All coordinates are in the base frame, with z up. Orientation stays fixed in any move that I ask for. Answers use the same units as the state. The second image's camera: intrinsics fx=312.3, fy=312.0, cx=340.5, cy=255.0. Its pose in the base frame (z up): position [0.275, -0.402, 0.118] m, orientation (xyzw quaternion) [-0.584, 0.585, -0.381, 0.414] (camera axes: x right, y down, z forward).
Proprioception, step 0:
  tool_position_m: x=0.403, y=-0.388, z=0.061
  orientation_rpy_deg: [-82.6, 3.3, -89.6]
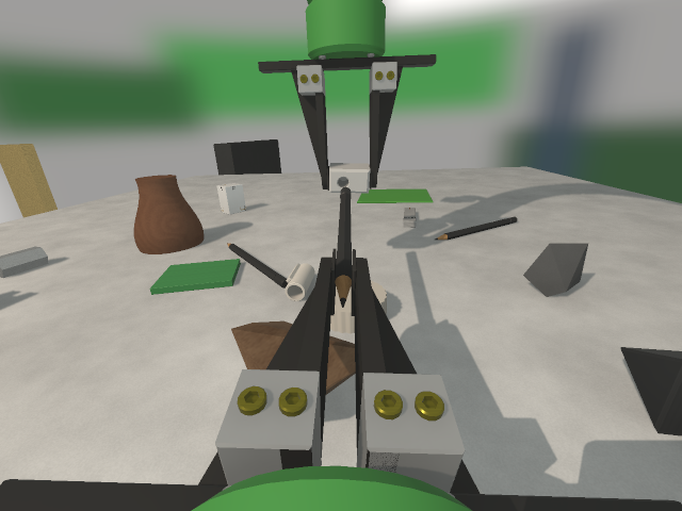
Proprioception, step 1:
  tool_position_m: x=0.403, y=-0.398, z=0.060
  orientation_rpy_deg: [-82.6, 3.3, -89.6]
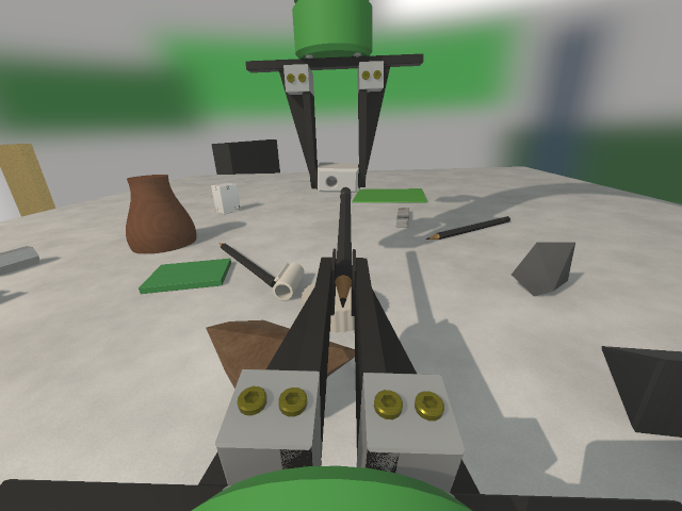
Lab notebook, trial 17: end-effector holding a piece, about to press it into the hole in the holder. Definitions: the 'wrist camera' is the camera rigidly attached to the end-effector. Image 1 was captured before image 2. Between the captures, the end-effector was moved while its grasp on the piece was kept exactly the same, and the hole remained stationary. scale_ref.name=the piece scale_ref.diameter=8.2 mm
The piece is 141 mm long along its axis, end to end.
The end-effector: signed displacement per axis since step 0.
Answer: x=0.000, y=-0.010, z=-0.001
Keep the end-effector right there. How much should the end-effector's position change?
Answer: x=0.000, y=0.000, z=0.000
